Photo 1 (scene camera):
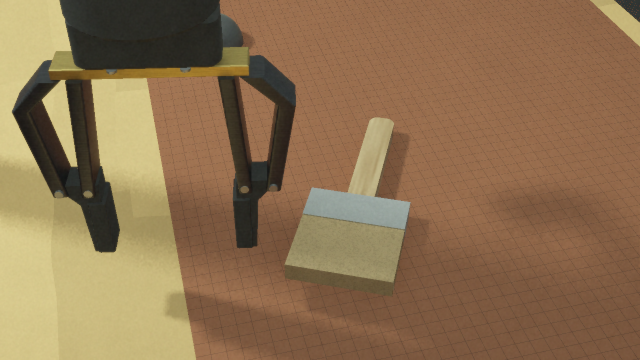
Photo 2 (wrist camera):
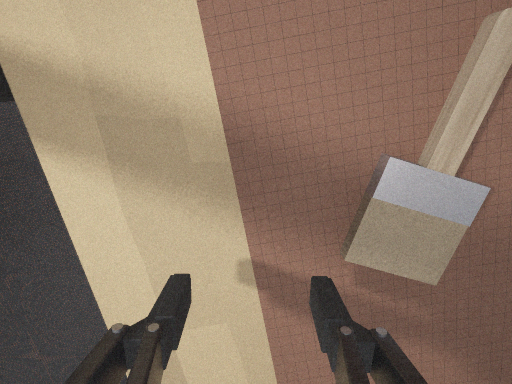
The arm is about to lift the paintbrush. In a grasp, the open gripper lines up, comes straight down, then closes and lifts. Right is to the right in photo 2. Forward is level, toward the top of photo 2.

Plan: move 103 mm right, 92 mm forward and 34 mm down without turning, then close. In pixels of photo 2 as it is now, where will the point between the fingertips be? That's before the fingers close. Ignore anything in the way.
[428, 116]

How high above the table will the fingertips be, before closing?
5 mm

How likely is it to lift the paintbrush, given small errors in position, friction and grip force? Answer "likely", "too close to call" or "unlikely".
likely
